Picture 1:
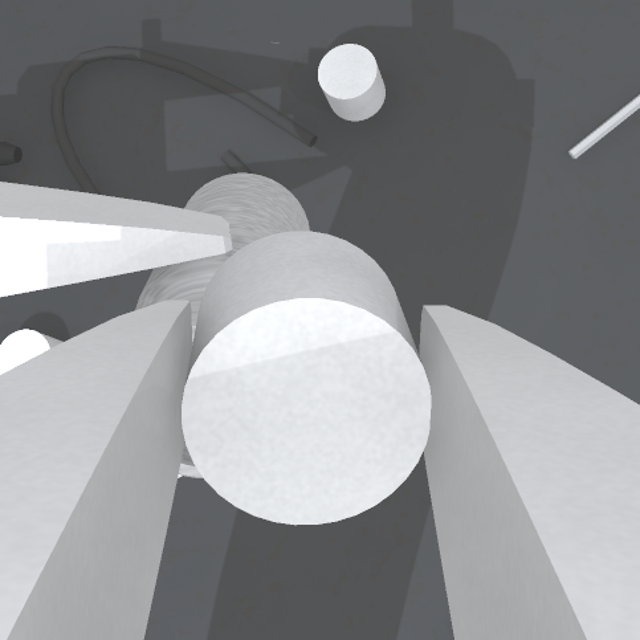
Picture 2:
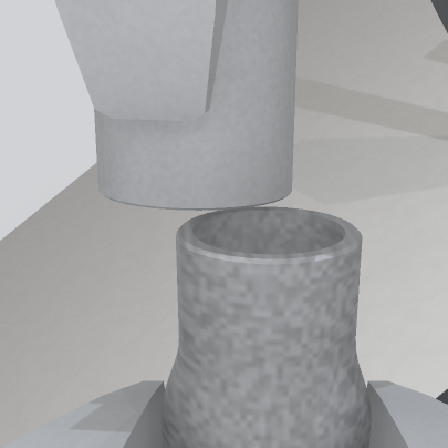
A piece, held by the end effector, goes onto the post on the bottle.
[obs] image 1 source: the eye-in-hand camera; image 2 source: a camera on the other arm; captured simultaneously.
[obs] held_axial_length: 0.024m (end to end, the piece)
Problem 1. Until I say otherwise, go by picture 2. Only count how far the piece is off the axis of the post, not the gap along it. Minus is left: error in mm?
-9.2 mm
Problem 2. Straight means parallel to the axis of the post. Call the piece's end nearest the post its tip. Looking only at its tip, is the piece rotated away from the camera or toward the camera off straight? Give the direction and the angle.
Toward the camera, 2.7°
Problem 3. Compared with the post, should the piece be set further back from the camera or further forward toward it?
Further forward
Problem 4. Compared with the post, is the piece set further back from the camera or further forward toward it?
Further back
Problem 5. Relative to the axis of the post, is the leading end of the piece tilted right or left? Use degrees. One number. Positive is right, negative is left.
-0.5
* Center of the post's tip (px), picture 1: [203, 405]
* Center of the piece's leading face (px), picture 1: [299, 328]
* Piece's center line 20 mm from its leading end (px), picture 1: [306, 398]
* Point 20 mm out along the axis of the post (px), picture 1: [183, 487]
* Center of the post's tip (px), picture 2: [269, 230]
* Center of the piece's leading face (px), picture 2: [196, 189]
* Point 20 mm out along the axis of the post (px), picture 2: [272, 52]
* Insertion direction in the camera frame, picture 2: [-0.01, 0.91, 0.41]
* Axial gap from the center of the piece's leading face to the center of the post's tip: 1.3 mm
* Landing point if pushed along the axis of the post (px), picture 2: [196, 199]
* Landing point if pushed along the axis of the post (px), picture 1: [299, 324]
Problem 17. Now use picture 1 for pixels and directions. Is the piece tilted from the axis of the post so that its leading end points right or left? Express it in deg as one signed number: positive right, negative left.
-2.7
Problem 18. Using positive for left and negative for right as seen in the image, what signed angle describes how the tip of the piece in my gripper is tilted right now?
2.7°
